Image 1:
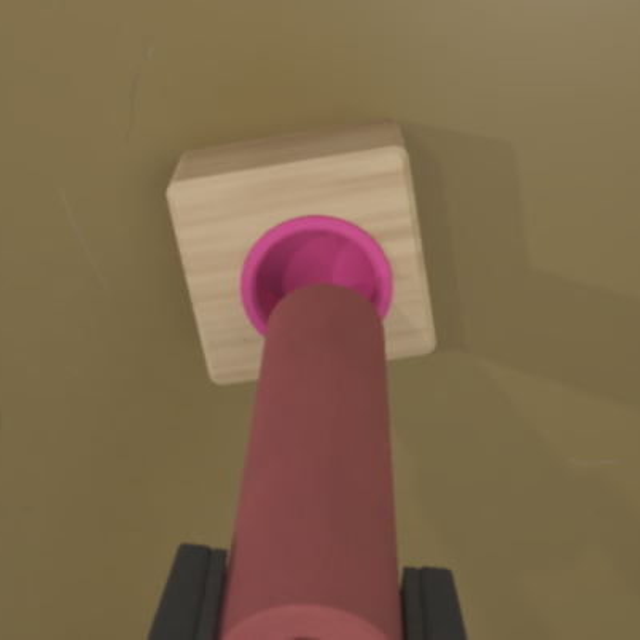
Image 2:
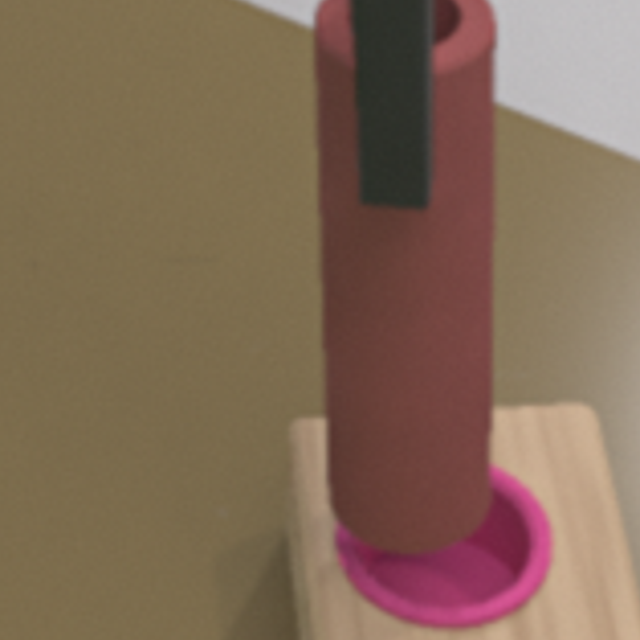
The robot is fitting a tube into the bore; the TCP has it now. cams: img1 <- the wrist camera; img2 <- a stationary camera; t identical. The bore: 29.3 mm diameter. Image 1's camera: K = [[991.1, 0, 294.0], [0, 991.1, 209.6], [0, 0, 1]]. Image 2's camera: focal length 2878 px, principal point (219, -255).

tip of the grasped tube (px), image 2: (409, 491)
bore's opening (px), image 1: (316, 289)
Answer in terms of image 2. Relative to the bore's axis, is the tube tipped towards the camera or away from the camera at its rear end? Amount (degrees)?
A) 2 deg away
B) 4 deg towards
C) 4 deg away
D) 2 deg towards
A
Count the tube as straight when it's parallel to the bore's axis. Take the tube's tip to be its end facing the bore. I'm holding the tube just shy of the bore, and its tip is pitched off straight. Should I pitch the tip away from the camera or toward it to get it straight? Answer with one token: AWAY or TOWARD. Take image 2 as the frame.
AWAY
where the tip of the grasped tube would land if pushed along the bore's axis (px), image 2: (406, 540)
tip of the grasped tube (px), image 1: (325, 335)
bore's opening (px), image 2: (444, 534)
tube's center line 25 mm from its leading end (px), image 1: (322, 396)
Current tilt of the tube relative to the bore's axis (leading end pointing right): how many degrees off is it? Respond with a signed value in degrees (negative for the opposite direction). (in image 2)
+2
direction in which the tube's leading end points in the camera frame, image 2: [0.04, 0.85, 0.52]
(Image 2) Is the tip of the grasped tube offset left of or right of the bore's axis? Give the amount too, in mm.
6 mm left
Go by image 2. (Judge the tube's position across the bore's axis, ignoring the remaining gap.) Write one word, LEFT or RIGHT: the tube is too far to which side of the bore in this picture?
LEFT
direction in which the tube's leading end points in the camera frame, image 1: [0.05, -0.38, 0.92]
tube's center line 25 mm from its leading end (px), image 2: (408, 378)
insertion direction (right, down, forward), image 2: [0.00, 0.83, 0.55]
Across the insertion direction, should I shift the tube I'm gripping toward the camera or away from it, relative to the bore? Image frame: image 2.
I should shift it away from the camera.
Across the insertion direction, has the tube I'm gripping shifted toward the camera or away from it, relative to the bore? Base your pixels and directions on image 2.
It has shifted toward the camera.
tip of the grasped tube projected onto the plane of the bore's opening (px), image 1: (324, 313)
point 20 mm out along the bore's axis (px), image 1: (316, 327)
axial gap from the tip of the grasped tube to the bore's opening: 12 mm
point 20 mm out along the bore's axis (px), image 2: (449, 450)
